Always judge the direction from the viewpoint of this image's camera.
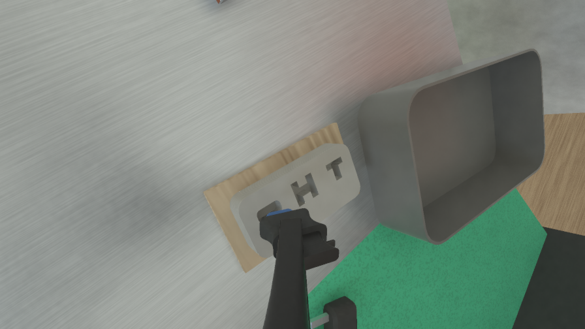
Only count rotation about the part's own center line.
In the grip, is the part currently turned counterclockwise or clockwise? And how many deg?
clockwise, 6 degrees
